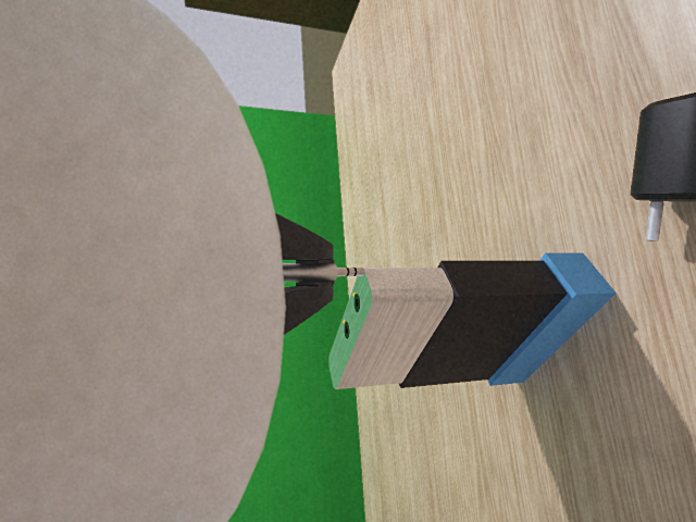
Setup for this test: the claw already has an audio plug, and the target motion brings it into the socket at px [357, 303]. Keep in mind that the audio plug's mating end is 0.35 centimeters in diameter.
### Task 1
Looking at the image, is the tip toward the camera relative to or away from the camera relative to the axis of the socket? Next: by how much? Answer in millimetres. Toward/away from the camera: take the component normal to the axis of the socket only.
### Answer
toward, 18 mm
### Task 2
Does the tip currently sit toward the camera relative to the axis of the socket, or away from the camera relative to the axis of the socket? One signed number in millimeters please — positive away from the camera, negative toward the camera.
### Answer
-18
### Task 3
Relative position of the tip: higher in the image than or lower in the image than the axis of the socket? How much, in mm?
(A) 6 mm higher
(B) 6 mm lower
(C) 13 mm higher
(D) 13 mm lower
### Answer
C
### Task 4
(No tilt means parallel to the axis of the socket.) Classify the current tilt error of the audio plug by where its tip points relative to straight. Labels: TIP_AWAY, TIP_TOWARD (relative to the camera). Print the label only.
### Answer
TIP_AWAY
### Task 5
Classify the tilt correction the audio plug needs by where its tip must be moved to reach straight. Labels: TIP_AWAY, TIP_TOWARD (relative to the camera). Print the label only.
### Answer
TIP_TOWARD
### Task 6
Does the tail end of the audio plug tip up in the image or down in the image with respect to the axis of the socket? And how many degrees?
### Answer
down, 0.8°
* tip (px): (363, 271)
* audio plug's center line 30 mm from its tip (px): (295, 272)
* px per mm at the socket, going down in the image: 2.3
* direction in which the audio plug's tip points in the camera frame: [0.84, 0.01, 0.54]
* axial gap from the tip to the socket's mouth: 3 mm
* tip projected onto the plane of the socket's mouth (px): (370, 271)
